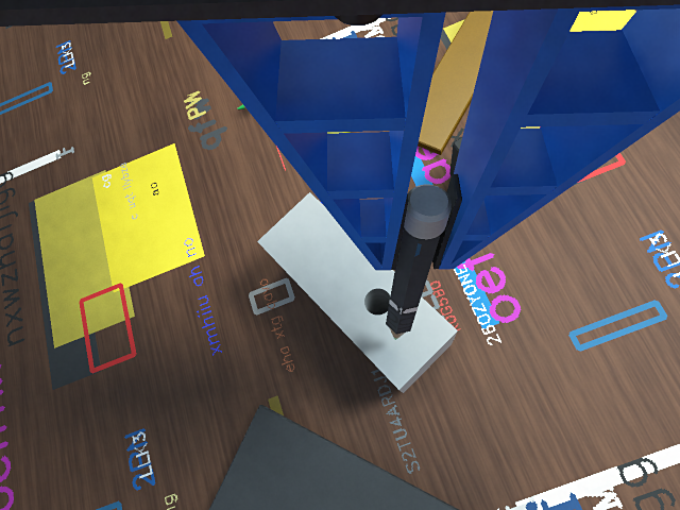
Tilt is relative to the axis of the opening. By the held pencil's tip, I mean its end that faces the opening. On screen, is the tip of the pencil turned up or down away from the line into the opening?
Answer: down
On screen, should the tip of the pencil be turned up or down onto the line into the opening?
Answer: up
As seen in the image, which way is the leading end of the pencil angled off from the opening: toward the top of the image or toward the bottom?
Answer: bottom
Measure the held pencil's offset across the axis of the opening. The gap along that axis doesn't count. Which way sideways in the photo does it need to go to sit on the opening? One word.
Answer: left
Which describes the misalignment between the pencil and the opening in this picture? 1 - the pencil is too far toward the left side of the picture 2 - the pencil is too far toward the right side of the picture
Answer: 2
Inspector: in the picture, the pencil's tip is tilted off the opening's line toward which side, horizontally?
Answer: Left
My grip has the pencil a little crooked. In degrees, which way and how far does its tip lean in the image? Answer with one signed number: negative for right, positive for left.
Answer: 8.1°
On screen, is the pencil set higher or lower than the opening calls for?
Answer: lower
